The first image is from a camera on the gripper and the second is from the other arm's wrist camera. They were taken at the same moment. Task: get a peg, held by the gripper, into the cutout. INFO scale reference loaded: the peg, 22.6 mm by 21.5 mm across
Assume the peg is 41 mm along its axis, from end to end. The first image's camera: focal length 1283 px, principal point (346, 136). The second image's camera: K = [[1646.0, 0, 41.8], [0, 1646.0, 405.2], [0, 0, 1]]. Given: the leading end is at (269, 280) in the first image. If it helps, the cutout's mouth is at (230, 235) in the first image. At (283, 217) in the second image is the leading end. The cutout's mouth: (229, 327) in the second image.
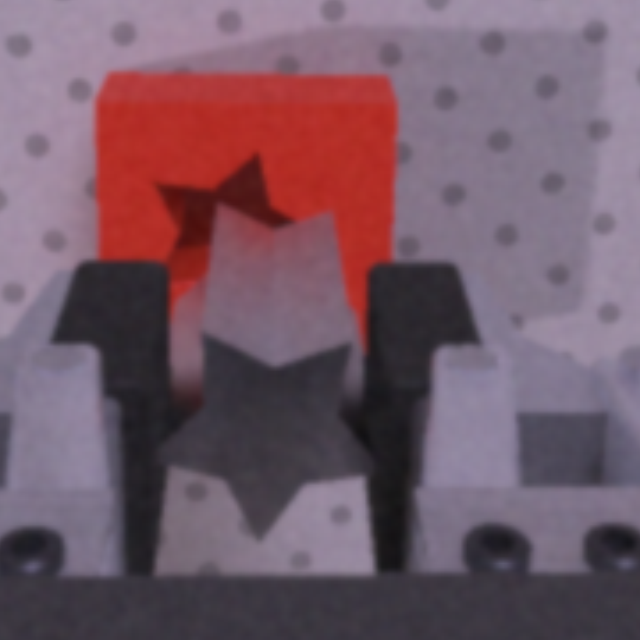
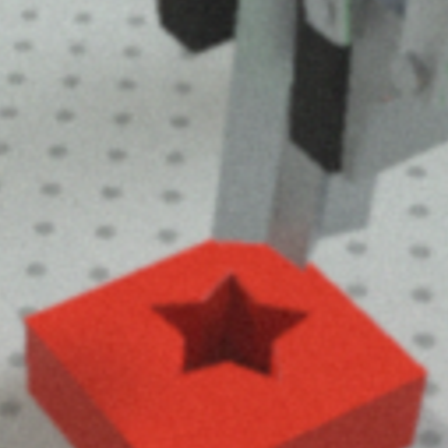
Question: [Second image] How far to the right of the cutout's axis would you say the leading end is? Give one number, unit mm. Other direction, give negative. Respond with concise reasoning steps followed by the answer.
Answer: Leading end at (283, 217), cutout at (229, 327)
Gap along the axis ≈ 24.5 mm
Pushed straight in, it lands at (269, 340)
Its miss has a component of 41.5 px right
Scale that way ≈ 6.57 px/mm
Offset = 41.5 / 6.57 = 6.3 mm
Answer: 6.3

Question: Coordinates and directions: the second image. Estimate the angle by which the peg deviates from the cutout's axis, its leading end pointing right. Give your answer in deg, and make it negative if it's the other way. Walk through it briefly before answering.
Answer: Leading end at (283, 217)
10 mm back along its center line: (292, 160)
If it were straight, that would be at (289, 162)
The difference has a component of 3.1 px right
At about 7.35 px/mm, that's 3.1 / 7.35 = 0.4 mm
Its back end leans asin(0.4 / 10) = 2° that way, so its leading end points left
Answer: -2

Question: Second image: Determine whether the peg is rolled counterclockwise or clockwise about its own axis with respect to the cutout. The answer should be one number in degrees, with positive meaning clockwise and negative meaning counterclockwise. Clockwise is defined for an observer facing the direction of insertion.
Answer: 22

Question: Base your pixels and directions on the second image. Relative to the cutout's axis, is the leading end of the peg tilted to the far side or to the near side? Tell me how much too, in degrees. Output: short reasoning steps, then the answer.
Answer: Leading end at (283, 217)
10 mm back along its center line: (292, 160)
If it were straight, that would be at (289, 162)
The difference has a component of 1.4 px to the far side
At about 4.56 px/mm, that's 1.4 / 4.56 = 0.3 mm
Its back end leans asin(0.3 / 10) = 2° that way, so its leading end points to the near side
Answer: 2° to the near side

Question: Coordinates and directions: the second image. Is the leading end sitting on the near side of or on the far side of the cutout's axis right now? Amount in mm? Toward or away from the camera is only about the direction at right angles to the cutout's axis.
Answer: 2.0 mm to the near side

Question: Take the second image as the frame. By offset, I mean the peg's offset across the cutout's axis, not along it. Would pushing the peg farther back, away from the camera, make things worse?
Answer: No

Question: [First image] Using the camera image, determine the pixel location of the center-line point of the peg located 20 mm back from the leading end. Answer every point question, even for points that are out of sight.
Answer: (269, 343)

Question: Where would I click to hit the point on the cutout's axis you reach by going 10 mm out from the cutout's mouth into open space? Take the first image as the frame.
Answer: (227, 262)

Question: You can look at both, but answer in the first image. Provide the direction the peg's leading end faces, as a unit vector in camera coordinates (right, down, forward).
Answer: [-0.06, -0.24, 0.97]

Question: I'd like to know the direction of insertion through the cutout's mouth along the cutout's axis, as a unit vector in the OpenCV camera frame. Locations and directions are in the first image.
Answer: [-0.05, -0.29, 0.96]

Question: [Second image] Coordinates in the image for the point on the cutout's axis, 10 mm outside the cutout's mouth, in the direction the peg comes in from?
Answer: (233, 279)

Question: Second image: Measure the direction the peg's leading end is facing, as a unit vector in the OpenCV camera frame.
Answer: [-0.02, 0.70, 0.71]

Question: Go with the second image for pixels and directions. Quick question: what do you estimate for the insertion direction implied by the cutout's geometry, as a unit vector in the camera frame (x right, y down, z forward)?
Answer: [0.02, 0.68, 0.73]

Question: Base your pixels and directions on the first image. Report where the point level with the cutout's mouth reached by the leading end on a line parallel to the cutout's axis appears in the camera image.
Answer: (269, 212)
